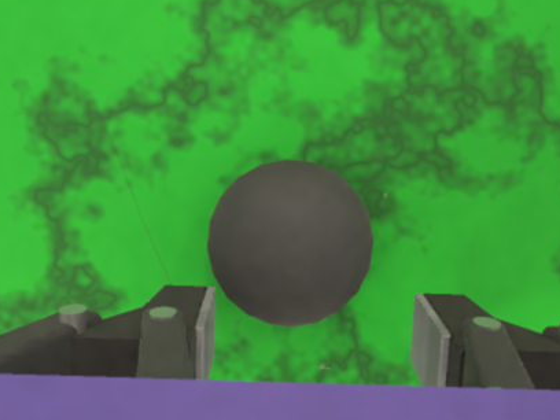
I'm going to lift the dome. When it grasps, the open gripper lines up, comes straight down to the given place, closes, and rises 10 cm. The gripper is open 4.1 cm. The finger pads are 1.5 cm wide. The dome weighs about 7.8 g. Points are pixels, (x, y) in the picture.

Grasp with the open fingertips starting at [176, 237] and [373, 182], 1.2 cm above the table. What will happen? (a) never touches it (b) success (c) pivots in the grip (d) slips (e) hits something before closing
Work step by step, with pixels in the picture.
Way in: clear.
The fingers overlap it by 0.6 cm from their tips.
They meet a corner or a slope.
That's too steep for friction to hold.
Answer: d
